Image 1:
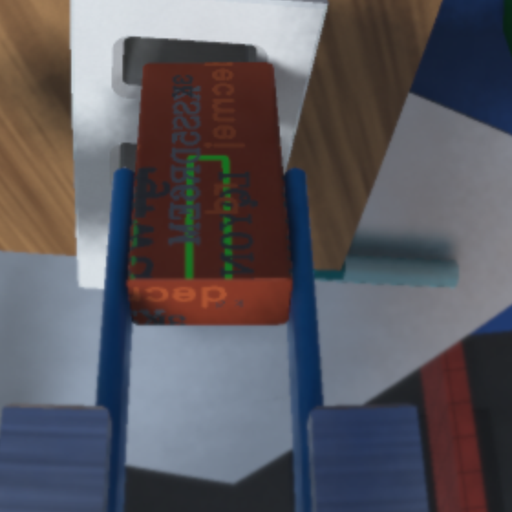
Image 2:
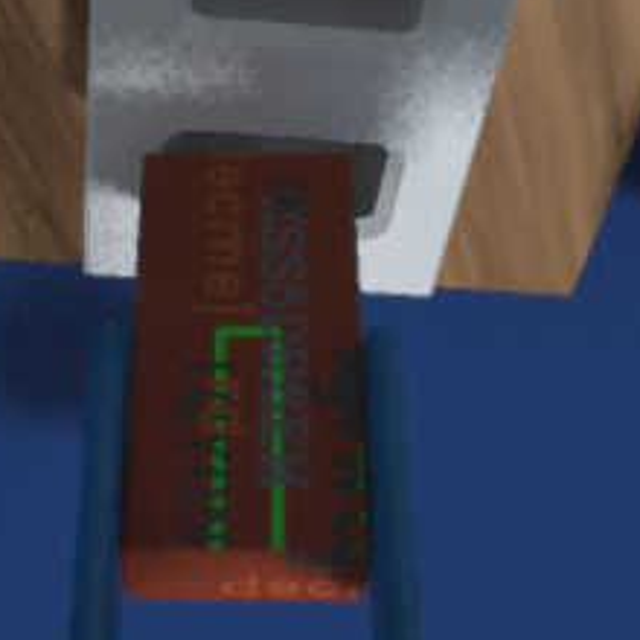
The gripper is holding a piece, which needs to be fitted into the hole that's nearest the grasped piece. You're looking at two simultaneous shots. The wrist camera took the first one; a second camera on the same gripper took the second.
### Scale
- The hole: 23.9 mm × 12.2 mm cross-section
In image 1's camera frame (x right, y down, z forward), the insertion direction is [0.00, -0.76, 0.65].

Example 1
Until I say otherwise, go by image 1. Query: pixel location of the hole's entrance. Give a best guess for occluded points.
(188, 72)
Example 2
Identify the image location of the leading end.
(208, 86)
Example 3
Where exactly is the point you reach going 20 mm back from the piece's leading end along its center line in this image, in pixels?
(209, 165)
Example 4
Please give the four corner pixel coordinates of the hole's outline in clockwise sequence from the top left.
(123, 42), (258, 52), (249, 100), (121, 91)
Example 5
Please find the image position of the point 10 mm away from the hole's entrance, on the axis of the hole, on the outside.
(187, 113)
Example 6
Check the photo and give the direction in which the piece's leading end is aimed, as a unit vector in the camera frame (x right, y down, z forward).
[-0.01, -0.70, 0.71]
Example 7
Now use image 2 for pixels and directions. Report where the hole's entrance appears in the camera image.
(279, 187)
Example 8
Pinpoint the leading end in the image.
(248, 184)
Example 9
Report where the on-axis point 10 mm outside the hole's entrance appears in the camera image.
(281, 252)
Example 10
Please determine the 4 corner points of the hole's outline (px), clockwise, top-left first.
(178, 141), (391, 156), (373, 230), (171, 216)
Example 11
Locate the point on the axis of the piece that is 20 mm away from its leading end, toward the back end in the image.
(247, 332)
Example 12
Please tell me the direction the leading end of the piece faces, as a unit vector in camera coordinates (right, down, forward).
[0.01, -0.81, 0.58]
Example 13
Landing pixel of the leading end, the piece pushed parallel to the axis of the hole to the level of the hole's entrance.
(248, 174)
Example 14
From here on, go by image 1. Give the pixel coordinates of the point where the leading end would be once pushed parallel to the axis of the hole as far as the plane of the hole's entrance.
(208, 80)
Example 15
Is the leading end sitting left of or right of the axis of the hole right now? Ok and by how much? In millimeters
4 mm right
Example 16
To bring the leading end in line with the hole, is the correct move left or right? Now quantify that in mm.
4 mm left
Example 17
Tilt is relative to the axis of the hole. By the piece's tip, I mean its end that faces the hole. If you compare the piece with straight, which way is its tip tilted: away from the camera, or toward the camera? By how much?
Away from the camera, 5 degrees
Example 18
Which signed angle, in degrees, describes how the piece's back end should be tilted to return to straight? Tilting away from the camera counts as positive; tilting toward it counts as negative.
+5°
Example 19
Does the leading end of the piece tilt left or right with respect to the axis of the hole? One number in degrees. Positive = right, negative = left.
0
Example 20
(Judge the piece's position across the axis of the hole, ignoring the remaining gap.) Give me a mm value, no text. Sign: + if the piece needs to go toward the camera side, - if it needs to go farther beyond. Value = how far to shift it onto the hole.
2
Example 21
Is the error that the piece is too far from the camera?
Yes
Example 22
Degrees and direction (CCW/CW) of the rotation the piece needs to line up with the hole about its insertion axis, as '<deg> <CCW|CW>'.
6 CW
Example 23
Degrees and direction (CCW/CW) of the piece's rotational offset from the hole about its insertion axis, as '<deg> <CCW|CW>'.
6 CCW
